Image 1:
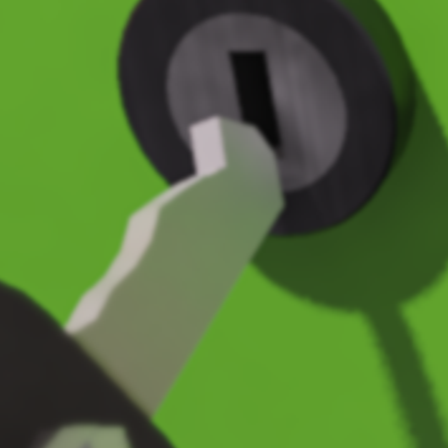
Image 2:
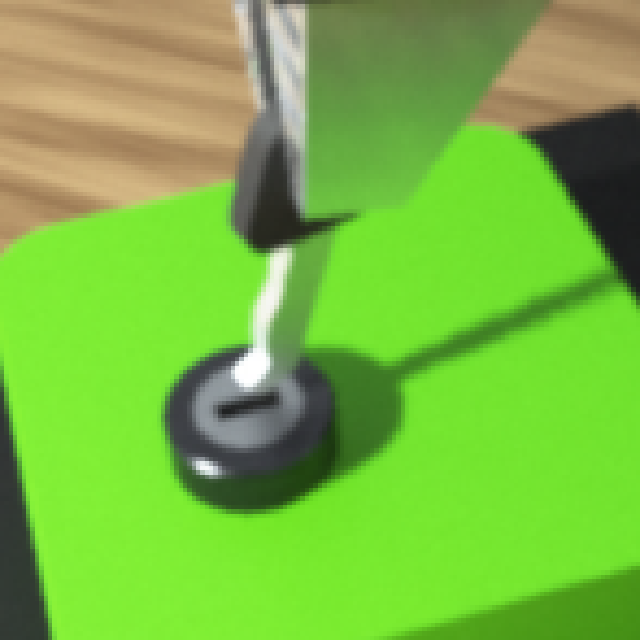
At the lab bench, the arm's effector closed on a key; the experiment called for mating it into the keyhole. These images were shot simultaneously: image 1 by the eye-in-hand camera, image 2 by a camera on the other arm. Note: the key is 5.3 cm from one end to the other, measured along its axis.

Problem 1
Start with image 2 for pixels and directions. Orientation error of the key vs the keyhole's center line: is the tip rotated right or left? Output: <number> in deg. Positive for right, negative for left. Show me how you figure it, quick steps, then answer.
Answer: Tip at (262, 383)
20 mm back along its center line: (292, 278)
If it were straight, that would be at (246, 269)
The difference has a component of 43.8 px right
At about 8.0 px/mm, that's 43.8 / 8.0 = 5.5 mm
Its rear end leans asin(5.5 / 20) = 16° that way, so its tip points left
Answer: -16

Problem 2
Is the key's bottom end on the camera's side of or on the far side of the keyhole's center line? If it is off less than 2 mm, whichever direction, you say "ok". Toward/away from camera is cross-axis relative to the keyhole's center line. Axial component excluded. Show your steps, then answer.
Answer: Image 2: tip at (262, 383), keyhole at (248, 404)
Image 1: tip at (251, 145), keyhole at (257, 106)
Let g be the gap along the axis, d the offset away from image 2's camera, and s the offset to the right in image 2
s ≈ 2.3 mm
In image 2 it looks 2.5 mm out along the axis: 0.69 g + 0.73 d = 2.5
In image 1 it looks 2.6 mm out along the axis: 0.41 g - 0.63 d + 0.66 s = 2.6
Solving: g = 3.2 mm, d = 0.4 mm
Answer: ok

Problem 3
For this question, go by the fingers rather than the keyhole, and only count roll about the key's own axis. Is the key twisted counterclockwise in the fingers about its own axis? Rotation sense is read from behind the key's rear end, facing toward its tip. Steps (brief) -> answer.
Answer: Across its tip, its midline runs from (256, 375) to (268, 390)
Square in the fingers, that would run from (260, 374) to (264, 391)
So it's rolled about 24° counterclockwise
Answer: Yes

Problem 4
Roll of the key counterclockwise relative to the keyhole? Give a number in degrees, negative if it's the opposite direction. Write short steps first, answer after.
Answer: Across its tip, its midline runs from (256, 375) to (268, 390)
Matched to the keyhole, that would run from (259, 374) to (265, 391)
So it's rolled about 22° counterclockwise
Answer: 22

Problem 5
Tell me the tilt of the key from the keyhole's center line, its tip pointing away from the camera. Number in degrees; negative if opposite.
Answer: 5

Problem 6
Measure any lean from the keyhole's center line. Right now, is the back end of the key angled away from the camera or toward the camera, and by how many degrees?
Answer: Toward the camera, 5 degrees
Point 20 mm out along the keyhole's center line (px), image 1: (171, 184)
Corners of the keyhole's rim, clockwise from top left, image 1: (227, 50), (265, 50), (285, 159), (249, 159)
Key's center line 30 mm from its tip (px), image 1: (86, 389)
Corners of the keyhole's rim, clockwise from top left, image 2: (212, 405), (277, 388), (283, 404), (218, 422)
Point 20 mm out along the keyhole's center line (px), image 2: (231, 293)
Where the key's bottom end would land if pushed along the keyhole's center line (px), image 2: (264, 400)
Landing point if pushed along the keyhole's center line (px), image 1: (263, 134)

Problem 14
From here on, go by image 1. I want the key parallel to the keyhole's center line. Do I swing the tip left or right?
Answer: Left
